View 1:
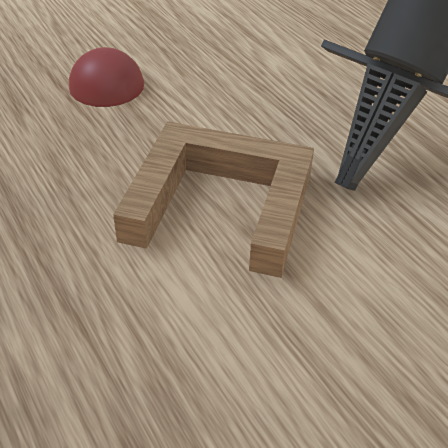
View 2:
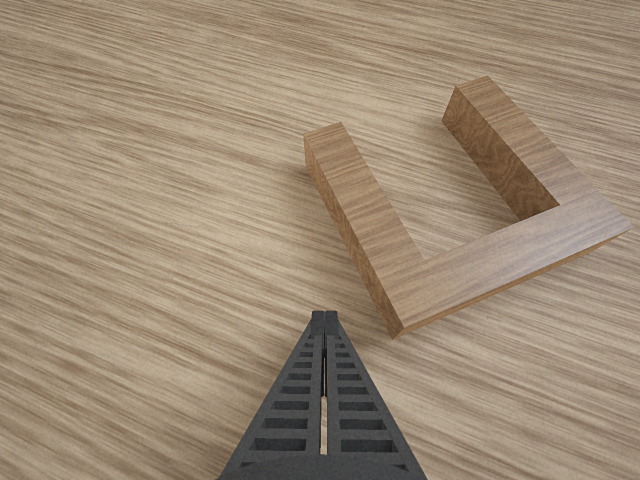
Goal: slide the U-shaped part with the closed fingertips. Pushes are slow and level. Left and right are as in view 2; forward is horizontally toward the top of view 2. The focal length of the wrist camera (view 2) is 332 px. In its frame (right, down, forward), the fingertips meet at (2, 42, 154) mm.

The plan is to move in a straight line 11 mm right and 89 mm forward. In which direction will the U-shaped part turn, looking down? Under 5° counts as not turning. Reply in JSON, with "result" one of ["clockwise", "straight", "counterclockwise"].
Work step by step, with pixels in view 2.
The push goes from (324, 331) to (341, 175).
In view 2, it goes mostly up.
The center of mass is at (457, 208). Projected to the push's height, it's at (452, 214).
The push's line passes left of the center of mass.
Pushing up, left of the center of mass, turns it clockwise.
Answer: {"result": "clockwise"}
